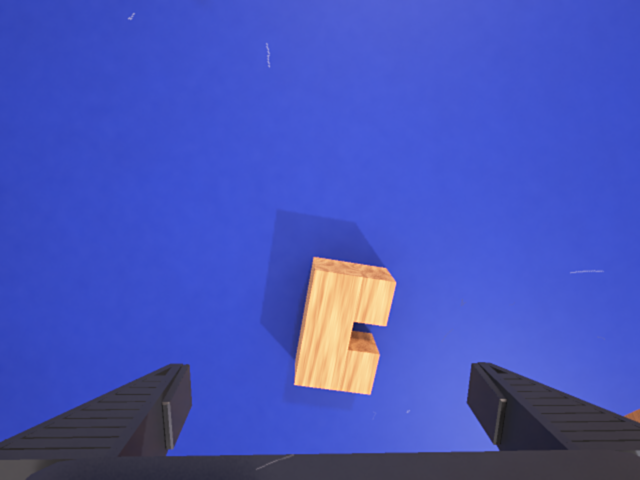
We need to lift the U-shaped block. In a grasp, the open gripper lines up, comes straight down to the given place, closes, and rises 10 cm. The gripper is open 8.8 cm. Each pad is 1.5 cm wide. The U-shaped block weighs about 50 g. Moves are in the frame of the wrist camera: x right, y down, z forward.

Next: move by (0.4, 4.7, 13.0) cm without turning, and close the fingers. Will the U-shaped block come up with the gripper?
No.

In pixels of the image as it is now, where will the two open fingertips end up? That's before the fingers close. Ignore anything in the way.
(264, 382) and (399, 381)
